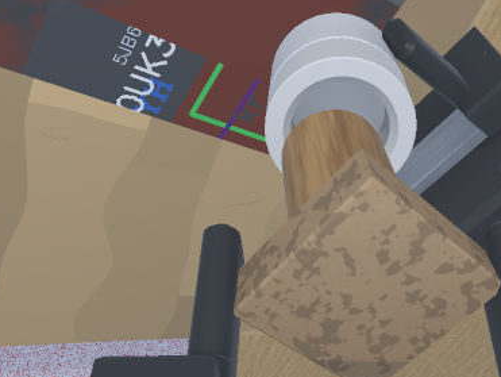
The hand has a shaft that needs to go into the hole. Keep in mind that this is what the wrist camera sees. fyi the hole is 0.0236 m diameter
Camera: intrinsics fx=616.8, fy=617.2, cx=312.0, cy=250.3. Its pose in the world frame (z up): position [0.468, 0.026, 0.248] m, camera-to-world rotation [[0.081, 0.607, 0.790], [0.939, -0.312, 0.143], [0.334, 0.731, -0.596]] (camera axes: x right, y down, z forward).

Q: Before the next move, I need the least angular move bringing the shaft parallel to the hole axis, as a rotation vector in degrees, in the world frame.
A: [5, -1, 1]

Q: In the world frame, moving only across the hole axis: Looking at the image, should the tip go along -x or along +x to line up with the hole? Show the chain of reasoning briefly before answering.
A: Move right ≈ 2.6 mm, along [-0.01, 0.95, 0.30]
Move to the far side ≈ -2.8 mm, along [0.96, -0.07, 0.28]
x: 2.6 × -0.01 + -2.8 × 0.96 = -2.7 mm
Answer: -x

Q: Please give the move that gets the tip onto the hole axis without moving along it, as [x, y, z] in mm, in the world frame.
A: [-2.7, 2.7, 0.0]

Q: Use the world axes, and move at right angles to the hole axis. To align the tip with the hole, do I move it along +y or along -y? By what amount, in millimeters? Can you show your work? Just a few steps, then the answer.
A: Move right ≈ 2.6 mm, along [-0.01, 0.95, 0.30]
Move to the far side ≈ -2.8 mm, along [0.96, -0.07, 0.28]
y: 2.6 × 0.95 + -2.8 × -0.07 = 2.7 mm
Answer: +y, 2.7 mm

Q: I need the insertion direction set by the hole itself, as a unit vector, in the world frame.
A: [0.29, 0.29, -0.91]

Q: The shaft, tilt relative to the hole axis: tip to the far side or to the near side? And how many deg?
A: Near side, 1°

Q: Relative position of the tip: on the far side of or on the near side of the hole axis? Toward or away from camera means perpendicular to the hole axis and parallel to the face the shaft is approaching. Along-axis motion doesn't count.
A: Far side

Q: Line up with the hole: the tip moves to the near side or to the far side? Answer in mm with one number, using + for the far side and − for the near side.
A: -2.8

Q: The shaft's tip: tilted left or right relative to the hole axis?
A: Left

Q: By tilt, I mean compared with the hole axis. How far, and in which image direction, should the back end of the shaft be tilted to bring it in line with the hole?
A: 5° to the left
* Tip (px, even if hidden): (331, 153)
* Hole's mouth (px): (340, 132)
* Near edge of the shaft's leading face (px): (327, 114)
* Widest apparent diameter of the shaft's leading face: 83 px
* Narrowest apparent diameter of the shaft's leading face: 74 px
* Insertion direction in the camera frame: [-0.01, -0.58, 0.81]
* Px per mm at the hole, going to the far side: 3.9
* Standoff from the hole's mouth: 4.8 mm
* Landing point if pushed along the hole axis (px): (330, 144)
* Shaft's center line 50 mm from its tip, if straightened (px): (341, 291)
